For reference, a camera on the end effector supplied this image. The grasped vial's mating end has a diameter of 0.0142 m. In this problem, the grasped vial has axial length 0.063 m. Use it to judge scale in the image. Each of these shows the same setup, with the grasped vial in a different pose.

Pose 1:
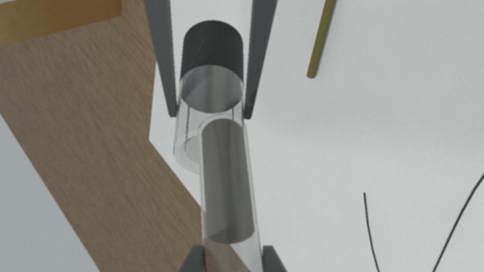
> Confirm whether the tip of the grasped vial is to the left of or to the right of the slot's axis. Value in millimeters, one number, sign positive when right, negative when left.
3.7
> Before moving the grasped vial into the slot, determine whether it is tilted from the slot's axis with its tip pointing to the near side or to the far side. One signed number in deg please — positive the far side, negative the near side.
0
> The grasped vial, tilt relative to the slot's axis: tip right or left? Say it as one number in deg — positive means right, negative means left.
-4
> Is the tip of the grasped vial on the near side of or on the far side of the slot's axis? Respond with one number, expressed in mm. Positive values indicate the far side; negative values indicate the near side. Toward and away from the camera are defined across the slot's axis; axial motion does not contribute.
-14.9

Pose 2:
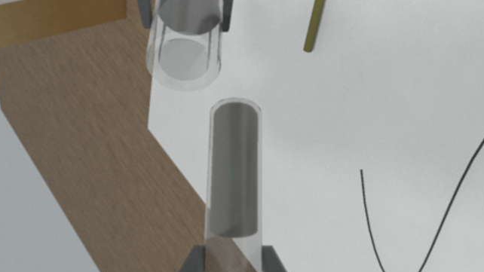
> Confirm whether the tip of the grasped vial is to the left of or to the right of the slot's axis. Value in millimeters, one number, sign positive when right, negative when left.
15.8
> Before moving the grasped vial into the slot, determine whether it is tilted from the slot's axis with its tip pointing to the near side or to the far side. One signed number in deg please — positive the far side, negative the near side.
-14
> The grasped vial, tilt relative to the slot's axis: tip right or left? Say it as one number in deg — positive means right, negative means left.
-1
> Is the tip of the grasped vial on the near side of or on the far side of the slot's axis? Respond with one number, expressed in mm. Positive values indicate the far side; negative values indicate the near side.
-2.9
